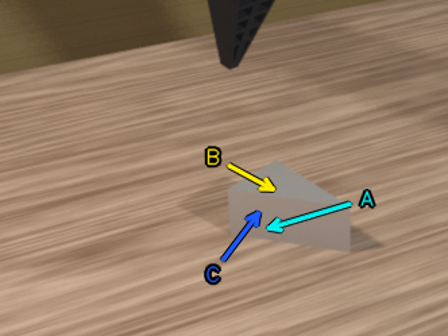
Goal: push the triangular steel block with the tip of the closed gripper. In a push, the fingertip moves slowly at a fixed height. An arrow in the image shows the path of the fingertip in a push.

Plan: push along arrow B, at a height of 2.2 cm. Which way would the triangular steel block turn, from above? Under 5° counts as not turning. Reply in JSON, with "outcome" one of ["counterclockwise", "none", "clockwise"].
{"outcome": "none"}

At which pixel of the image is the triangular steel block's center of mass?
(284, 207)

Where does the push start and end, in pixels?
From (229, 165) to (272, 189)
